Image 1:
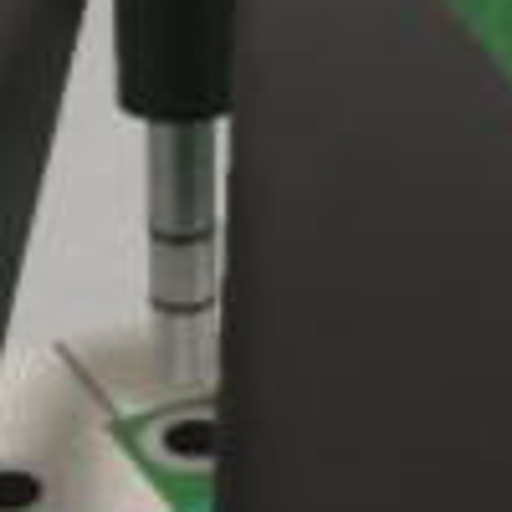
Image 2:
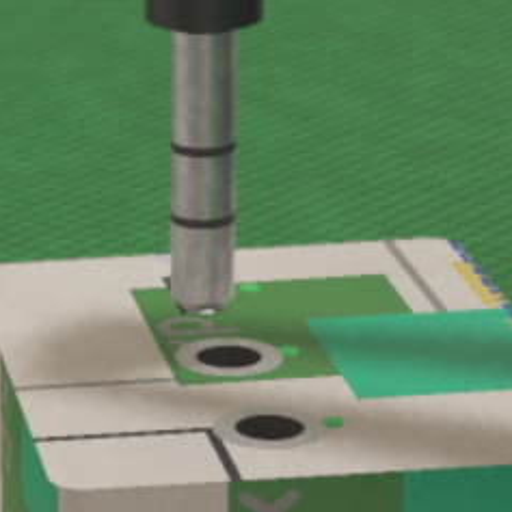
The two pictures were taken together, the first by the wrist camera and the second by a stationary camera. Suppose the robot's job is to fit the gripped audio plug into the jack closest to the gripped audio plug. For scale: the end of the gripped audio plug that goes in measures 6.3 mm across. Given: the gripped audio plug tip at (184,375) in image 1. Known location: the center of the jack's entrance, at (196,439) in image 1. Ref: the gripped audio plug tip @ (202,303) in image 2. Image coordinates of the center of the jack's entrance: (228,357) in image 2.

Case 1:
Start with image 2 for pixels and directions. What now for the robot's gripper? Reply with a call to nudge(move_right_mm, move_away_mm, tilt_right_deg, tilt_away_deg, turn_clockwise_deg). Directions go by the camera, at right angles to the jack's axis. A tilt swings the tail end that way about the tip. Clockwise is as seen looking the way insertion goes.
nudge(2.7, 0.3, 0, 0, 0)
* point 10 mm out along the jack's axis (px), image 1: (194,354)
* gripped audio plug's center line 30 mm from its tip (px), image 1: (179,97)
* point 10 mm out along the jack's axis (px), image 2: (230,265)
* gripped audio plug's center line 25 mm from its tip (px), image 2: (204,66)
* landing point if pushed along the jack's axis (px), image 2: (201,357)
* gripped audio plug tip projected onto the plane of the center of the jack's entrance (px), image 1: (186,424)
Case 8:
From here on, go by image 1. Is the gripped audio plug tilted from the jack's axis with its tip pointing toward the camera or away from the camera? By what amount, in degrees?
0°
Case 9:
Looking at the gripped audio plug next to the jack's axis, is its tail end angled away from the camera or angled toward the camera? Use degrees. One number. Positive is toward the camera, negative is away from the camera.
0
